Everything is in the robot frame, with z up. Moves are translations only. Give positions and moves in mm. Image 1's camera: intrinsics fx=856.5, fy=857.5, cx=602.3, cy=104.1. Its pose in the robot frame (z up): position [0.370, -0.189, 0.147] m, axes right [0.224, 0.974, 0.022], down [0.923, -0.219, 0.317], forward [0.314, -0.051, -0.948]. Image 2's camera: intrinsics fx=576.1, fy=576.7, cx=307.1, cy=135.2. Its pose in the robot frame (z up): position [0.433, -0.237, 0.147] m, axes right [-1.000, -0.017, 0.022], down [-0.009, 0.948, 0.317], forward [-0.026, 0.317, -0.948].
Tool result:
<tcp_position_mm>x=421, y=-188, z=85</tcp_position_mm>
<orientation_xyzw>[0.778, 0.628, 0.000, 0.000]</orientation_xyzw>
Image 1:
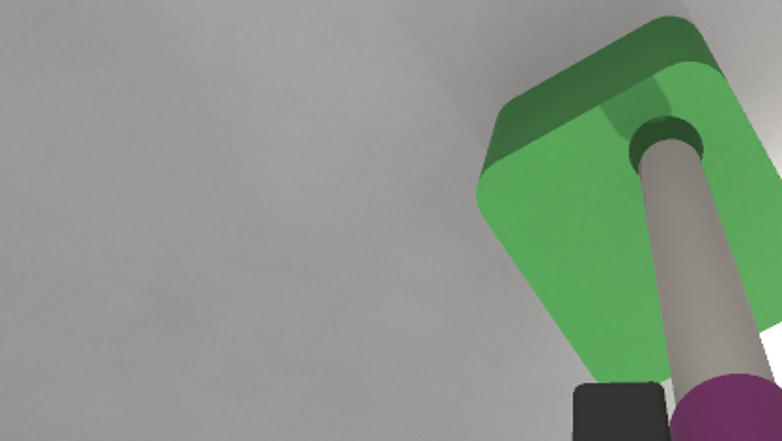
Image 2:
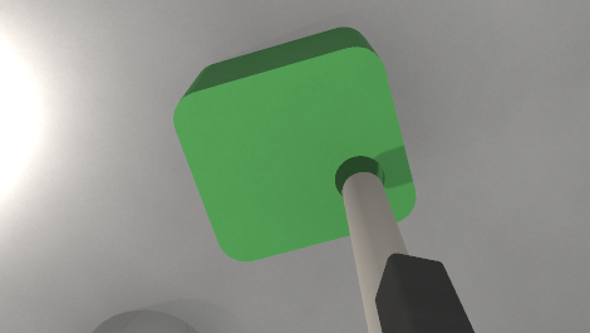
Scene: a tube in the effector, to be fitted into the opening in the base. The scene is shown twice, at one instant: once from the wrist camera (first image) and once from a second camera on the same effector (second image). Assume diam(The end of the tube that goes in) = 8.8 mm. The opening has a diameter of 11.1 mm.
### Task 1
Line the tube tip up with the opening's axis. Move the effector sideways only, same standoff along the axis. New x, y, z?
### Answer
x=421, y=-188, z=85
